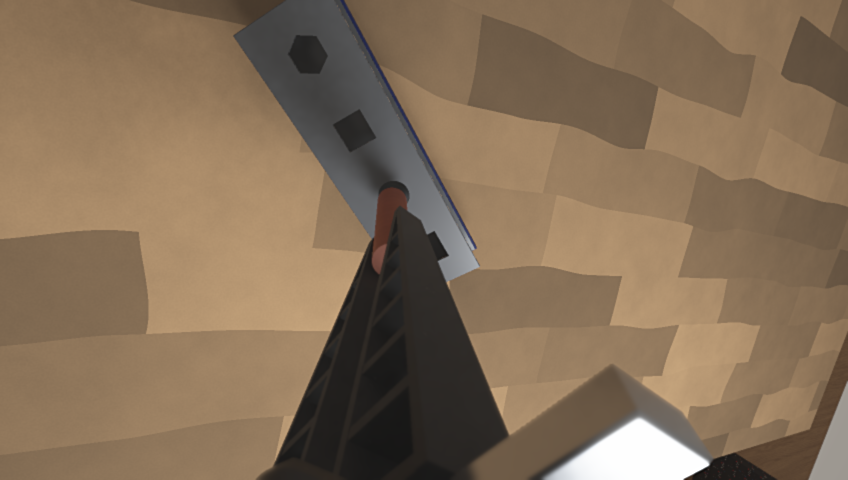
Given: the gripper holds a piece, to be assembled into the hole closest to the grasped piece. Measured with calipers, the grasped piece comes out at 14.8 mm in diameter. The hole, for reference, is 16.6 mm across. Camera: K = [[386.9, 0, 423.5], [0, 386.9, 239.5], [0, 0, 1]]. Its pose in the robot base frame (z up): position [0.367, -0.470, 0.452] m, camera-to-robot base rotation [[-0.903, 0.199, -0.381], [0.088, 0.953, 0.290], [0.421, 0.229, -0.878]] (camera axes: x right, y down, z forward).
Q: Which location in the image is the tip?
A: (392, 201)

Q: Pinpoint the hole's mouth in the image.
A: (393, 195)

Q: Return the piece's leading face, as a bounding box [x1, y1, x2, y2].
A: [377, 187, 406, 214]

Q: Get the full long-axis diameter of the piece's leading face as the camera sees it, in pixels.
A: 29 px

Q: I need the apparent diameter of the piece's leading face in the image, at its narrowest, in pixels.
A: 27 px

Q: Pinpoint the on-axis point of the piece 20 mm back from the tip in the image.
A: (392, 217)

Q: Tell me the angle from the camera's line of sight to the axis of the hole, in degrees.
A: 21.4°

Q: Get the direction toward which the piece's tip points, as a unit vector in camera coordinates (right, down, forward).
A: [-0.07, -0.45, 0.89]

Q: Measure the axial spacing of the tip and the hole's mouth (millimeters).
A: 9.3 mm

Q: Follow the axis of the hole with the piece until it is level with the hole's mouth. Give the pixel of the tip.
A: (392, 194)

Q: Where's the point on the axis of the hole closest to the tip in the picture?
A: (393, 202)

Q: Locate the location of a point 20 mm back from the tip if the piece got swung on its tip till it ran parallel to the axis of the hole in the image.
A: (390, 217)

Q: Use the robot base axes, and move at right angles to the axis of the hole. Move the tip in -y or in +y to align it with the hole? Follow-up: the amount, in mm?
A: +y, 0.5 mm

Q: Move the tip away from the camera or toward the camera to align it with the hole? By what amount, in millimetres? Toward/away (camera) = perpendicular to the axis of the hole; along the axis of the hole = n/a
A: away, 0.4 mm

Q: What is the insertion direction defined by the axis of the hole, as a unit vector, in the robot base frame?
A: [-0.40, -0.19, -0.90]

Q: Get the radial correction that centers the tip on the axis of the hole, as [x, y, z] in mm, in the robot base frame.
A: [-0.5, 0.5, 0.1]

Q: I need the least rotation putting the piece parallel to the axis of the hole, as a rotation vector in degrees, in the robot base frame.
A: [-1, 2, 0]

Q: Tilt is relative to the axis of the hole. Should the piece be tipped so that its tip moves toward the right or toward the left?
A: Its tip should move toward the right.

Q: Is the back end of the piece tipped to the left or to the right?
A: right
